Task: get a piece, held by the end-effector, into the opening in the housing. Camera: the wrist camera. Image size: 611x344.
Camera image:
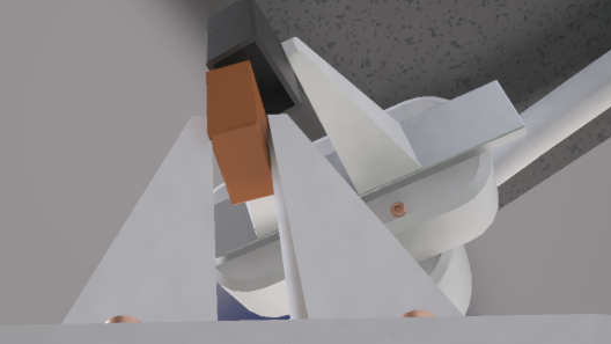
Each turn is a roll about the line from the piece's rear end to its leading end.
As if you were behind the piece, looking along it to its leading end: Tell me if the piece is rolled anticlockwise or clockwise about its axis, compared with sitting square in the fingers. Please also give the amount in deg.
15.8 degrees anticlockwise
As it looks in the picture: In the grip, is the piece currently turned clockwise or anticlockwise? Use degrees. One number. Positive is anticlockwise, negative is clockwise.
15.8
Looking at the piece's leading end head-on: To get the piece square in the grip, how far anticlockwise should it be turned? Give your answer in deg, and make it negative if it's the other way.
15.8
